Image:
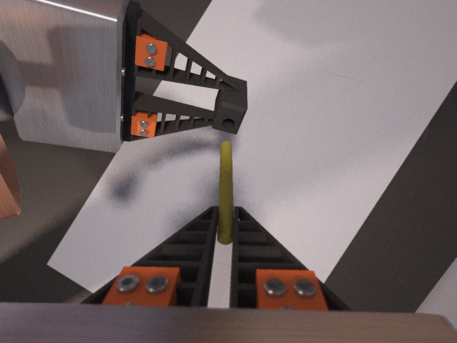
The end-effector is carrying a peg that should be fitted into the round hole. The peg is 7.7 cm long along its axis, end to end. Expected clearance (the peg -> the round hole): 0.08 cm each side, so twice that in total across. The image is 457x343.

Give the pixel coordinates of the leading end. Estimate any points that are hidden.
[226, 145]
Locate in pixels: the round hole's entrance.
[228, 123]
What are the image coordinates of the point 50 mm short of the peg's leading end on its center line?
[225, 197]
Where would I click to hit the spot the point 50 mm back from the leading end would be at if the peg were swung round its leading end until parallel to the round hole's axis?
[222, 207]
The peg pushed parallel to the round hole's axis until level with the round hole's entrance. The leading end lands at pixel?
[227, 128]
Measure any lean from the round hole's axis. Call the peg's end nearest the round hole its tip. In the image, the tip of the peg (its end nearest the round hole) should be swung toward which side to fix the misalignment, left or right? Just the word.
right
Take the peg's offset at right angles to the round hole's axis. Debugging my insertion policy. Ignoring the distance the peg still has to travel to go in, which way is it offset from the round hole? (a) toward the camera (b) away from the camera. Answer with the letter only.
b
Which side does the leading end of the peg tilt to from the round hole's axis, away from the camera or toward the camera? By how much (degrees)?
away, 10 degrees
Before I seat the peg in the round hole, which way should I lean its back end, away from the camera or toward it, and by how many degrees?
Away from the camera, by 10 degrees.
